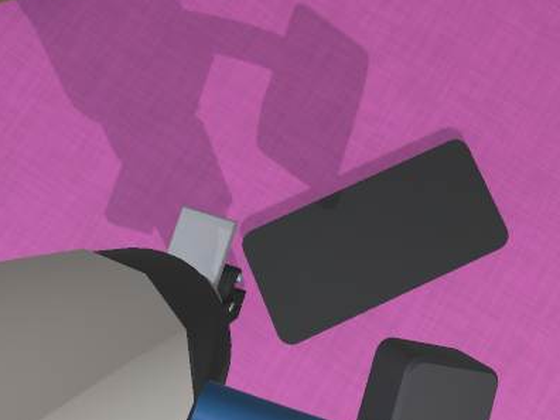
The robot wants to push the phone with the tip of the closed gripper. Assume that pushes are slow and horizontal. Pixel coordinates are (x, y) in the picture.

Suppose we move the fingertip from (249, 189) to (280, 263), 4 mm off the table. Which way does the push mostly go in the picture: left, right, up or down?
down

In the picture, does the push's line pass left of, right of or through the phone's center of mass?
Left of it

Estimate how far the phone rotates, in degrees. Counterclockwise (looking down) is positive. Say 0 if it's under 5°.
19
